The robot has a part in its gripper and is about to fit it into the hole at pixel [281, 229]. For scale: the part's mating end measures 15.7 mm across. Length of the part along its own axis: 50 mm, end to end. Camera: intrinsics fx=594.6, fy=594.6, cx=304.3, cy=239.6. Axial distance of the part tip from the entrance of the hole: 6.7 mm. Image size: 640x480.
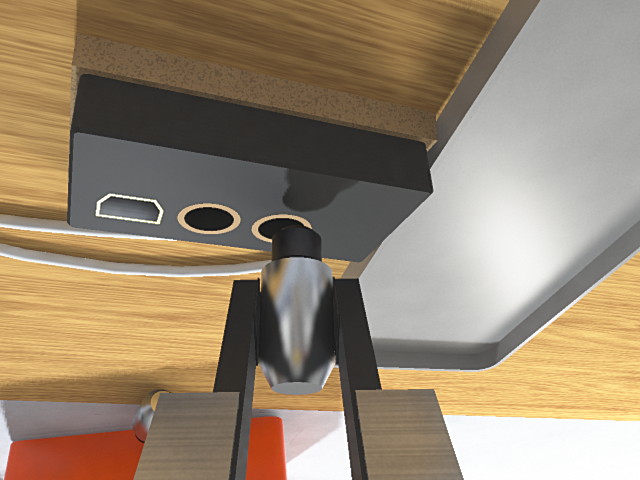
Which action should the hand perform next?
Swing the part's rear end 2.1° to the right, pivoting on its tip. Move the part 4.9 mm to the left and 9.3 mm away from the viewer. Then push it straight in.
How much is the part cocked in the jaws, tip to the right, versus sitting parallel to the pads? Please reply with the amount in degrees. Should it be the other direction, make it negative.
0.6
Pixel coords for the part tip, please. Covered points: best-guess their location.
x=296, y=233
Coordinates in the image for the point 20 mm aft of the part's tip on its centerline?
x=296, y=291
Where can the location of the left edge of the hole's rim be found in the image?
x=257, y=230
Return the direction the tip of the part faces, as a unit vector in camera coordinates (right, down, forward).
[-0.01, -0.88, 0.47]
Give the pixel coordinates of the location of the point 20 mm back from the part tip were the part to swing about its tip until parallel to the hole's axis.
x=299, y=291
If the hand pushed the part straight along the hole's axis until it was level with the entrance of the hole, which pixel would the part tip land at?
x=295, y=215
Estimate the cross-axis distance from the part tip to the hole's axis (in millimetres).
10.5
